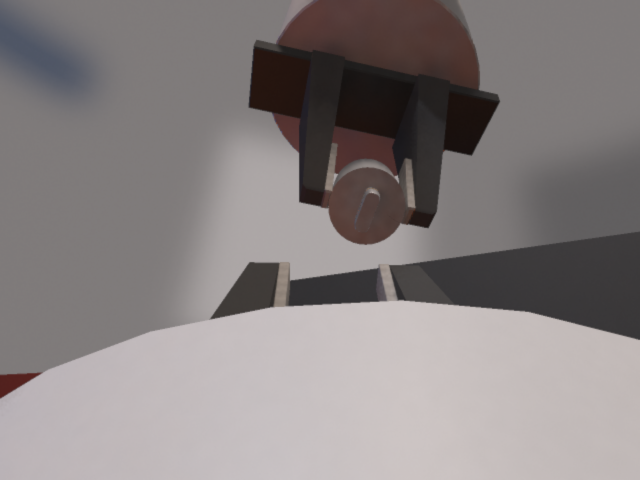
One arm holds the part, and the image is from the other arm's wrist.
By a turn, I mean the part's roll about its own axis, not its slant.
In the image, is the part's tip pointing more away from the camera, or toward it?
Toward

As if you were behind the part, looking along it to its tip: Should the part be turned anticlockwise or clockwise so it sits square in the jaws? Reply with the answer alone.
Clockwise

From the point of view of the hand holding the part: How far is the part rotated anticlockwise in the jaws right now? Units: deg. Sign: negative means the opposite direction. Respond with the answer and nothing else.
7

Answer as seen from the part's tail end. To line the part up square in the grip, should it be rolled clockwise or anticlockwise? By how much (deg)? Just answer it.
Clockwise, 7°

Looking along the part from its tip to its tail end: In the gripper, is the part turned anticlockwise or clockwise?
Clockwise
